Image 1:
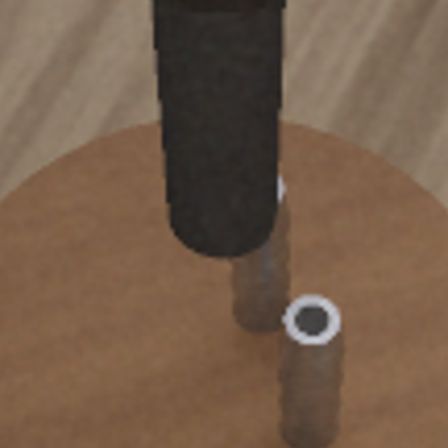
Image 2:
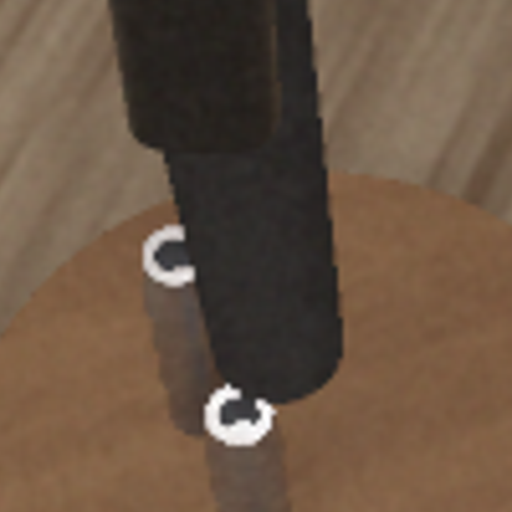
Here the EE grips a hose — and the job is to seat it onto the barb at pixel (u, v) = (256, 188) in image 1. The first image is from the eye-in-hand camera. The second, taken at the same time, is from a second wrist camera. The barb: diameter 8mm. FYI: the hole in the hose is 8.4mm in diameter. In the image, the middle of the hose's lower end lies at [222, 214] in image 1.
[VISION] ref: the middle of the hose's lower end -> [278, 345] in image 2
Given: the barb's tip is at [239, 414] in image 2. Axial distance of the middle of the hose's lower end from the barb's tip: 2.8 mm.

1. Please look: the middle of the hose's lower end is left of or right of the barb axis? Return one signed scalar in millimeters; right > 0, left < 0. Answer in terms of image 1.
-4.1
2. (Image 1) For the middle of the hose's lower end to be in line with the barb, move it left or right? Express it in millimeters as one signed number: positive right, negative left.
4.1
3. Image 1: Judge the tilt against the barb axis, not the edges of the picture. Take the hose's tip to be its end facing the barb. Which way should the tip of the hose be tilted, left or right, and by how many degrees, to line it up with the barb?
Right, 2 degrees
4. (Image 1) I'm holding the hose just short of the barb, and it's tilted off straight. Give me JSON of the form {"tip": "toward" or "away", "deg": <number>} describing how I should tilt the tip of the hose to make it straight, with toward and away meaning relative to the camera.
{"tip": "away", "deg": 2}
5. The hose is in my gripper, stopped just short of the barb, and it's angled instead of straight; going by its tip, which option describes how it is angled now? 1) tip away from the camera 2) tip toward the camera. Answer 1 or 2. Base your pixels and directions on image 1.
2
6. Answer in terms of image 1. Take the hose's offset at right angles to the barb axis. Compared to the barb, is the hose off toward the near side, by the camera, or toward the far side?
Toward the near side, 5.1 mm.
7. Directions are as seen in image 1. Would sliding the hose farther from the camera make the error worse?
No
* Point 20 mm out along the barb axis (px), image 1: [252, 73]
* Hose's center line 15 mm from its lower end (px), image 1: [220, 126]
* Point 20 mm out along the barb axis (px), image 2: [220, 287]
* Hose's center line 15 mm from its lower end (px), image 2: [261, 252]
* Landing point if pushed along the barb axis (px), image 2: [279, 362]
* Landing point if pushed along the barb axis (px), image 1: [223, 228]
